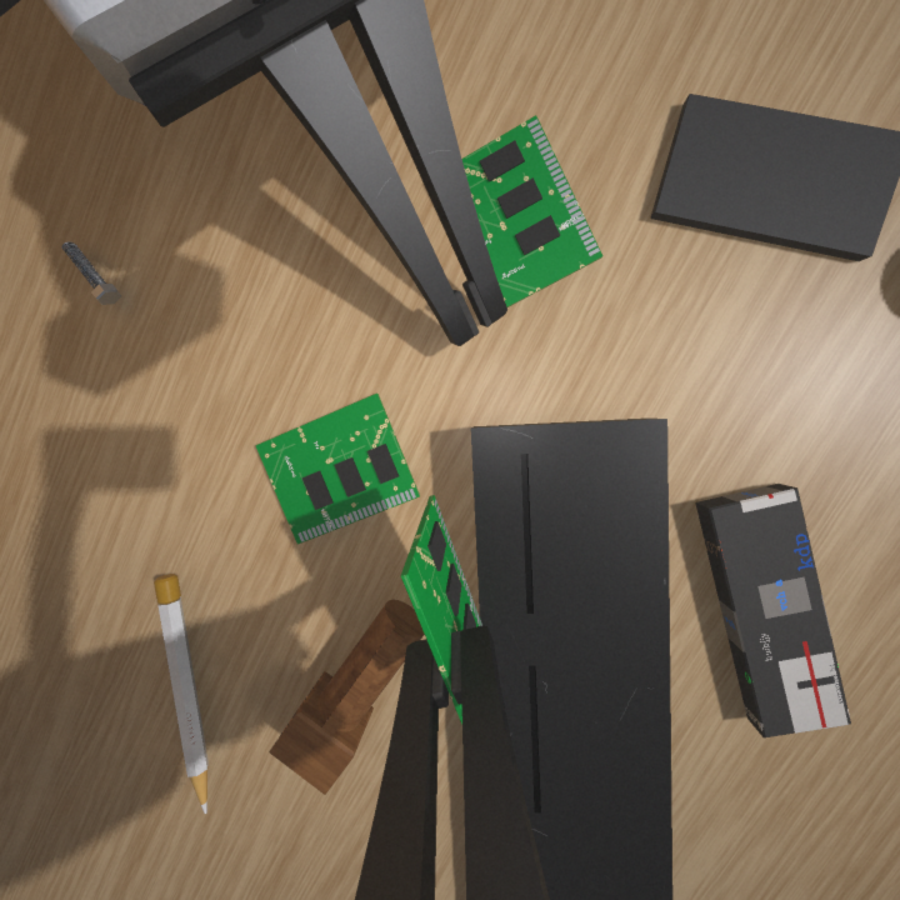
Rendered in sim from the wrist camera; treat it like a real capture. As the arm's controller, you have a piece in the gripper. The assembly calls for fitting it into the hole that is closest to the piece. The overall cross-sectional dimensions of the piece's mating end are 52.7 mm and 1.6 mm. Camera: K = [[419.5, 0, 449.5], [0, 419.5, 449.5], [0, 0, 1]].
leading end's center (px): (459, 568)
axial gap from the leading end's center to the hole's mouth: 7.7 mm
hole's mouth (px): (527, 534)
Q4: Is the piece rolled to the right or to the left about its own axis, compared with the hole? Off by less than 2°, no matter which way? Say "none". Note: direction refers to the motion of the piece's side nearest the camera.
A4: left
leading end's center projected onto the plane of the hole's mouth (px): (461, 560)
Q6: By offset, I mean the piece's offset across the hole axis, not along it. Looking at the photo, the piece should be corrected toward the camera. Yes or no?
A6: Yes
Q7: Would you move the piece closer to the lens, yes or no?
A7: Yes
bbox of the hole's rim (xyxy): [520, 453, 533, 613]
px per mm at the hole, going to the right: 3.1
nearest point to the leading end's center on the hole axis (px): (529, 541)
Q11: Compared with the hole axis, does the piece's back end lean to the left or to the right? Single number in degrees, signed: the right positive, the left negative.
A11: 0
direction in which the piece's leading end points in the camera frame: [0.10, -0.29, 0.95]
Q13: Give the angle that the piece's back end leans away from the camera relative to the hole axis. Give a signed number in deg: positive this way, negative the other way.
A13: +12
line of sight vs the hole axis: 17°
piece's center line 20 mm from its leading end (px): (453, 610)
